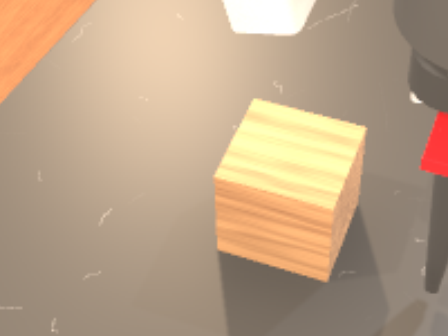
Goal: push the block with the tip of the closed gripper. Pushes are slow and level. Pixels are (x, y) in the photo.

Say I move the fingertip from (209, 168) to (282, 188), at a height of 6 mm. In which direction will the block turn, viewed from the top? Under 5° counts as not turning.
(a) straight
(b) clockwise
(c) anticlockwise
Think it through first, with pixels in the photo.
In the photo, it goes mostly right.
The center of mass is at (290, 189). Projected to the push's height, it's at (289, 216).
The push's line passes above the center of mass.
Pushing right, above the center of mass, turns it clockwise.
Answer: b
